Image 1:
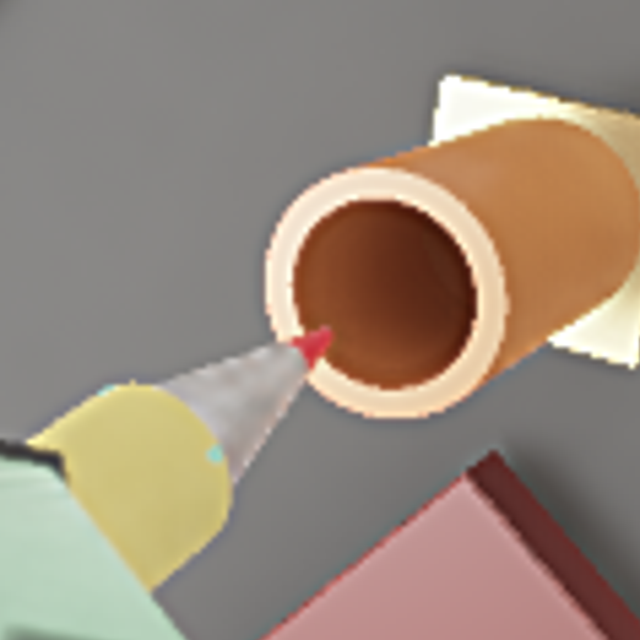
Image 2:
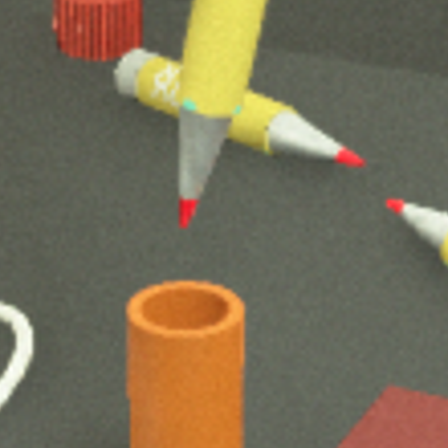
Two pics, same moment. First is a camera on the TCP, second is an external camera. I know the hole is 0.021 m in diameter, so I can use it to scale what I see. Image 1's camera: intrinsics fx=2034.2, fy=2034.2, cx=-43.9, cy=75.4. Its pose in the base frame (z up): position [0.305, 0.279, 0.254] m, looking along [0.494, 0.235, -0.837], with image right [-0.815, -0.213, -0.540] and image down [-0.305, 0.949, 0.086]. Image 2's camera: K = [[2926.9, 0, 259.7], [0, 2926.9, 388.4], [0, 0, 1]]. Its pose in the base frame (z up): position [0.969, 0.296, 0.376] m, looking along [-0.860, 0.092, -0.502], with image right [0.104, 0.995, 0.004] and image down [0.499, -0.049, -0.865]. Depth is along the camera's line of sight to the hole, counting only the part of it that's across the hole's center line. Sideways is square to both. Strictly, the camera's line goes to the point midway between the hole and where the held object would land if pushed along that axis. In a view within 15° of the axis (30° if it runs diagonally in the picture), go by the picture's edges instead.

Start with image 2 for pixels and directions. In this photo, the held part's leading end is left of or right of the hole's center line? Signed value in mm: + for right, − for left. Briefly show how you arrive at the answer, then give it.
Leading end at (182, 226), hole at (185, 308)
Gap along the axis ≈ 20.6 mm
Pushed straight in, it lands at (183, 304)
Its miss has a component of 1.8 px left
Scale that way ≈ 4.27 px/mm
Offset = 1.8 / 4.27 = 0.4 mm
Final answer: -0.4
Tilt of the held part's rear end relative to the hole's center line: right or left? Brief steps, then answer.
Leading end at (182, 226)
50 mm back along its center line: (223, 31)
If it were straight, that would be at (180, 25)
The difference has a component of 42.8 px right
At about 4.49 px/mm, that's 42.8 / 4.49 = 9.5 mm
Its rear end leans asin(9.5 / 50) = 11° that way, so its leading end points left
Final answer: Right
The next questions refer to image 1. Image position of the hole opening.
(382, 293)
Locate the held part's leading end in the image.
(325, 335)
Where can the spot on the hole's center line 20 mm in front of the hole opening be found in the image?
(308, 329)
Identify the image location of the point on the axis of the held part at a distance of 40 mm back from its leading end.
(105, 503)
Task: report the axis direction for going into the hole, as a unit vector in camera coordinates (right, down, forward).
[0.54, -0.09, 0.84]
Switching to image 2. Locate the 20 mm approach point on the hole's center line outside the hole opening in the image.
(184, 232)
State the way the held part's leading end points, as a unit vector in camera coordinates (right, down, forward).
[-0.19, 0.84, 0.50]
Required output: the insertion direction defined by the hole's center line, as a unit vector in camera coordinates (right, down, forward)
[0.00, 0.87, 0.50]
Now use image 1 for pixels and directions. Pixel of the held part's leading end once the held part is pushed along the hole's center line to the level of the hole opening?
(400, 298)
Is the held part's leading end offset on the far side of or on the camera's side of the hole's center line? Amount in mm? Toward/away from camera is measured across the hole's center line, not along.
Camera's side, 1.6 mm
